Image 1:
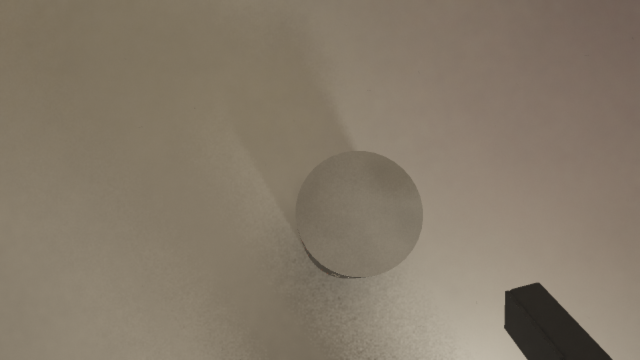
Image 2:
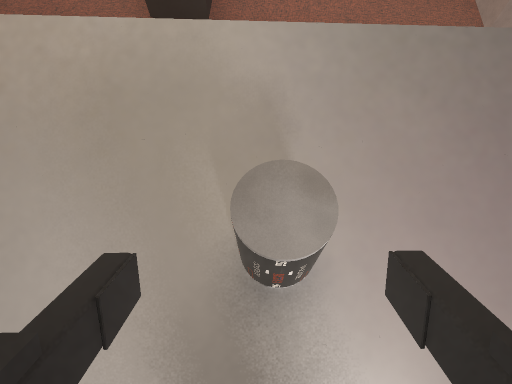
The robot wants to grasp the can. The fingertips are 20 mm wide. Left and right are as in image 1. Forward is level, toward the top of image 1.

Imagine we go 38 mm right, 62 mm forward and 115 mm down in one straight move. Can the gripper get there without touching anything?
No
